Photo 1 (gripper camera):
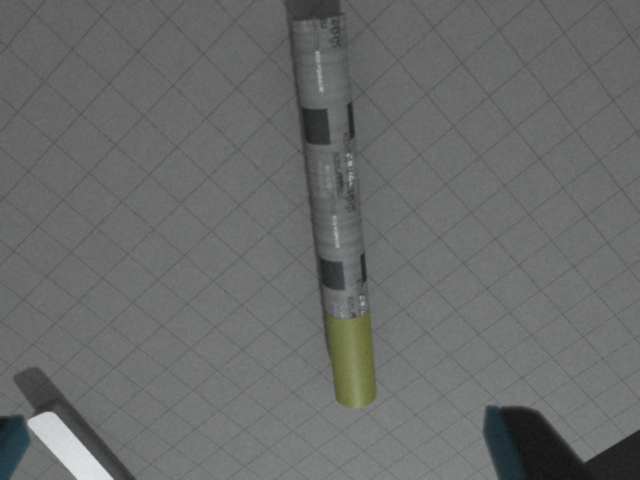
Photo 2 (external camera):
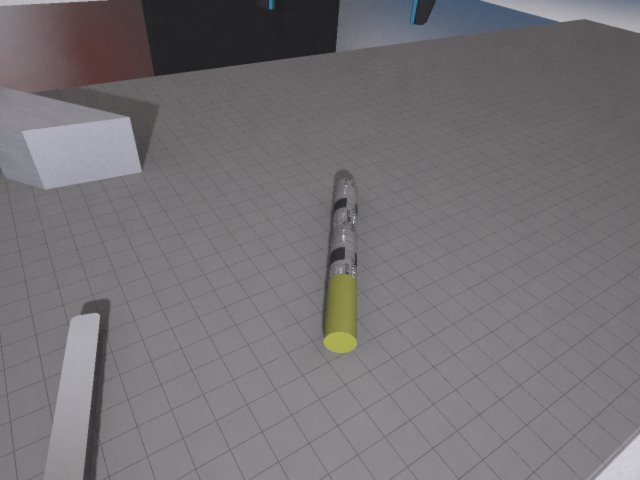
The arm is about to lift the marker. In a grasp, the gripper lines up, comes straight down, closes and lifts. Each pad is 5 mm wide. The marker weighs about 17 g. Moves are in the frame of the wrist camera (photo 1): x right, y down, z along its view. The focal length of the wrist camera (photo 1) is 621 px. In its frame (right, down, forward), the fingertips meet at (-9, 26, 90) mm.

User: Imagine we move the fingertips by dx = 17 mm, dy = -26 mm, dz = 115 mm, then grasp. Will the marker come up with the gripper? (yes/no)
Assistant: no
